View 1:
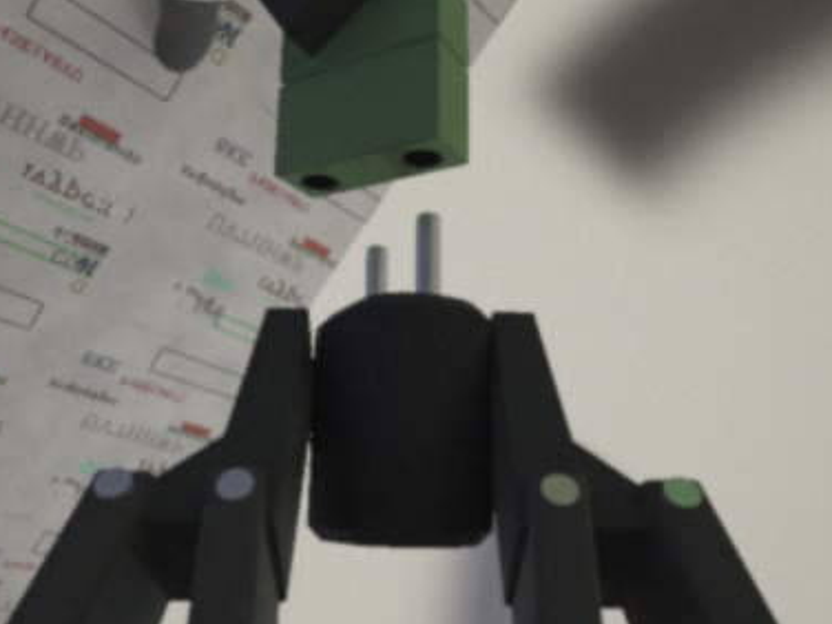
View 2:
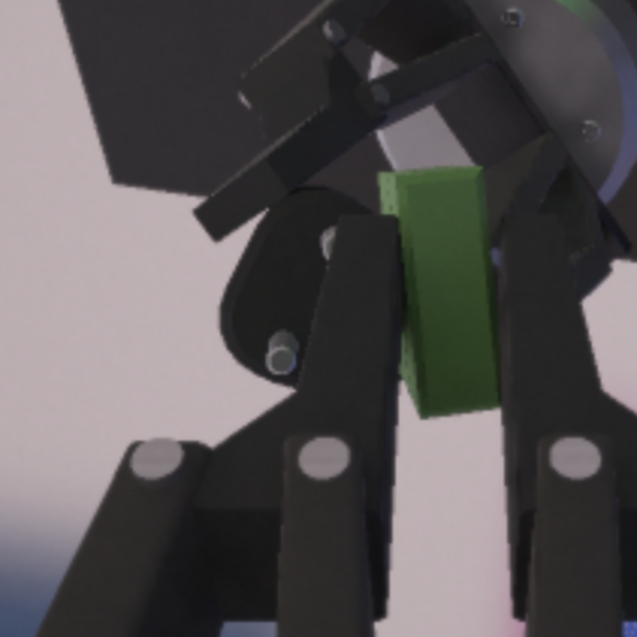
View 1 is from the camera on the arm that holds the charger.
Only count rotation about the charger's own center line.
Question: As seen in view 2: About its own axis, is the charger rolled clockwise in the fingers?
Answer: No
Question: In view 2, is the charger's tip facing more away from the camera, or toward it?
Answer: Toward
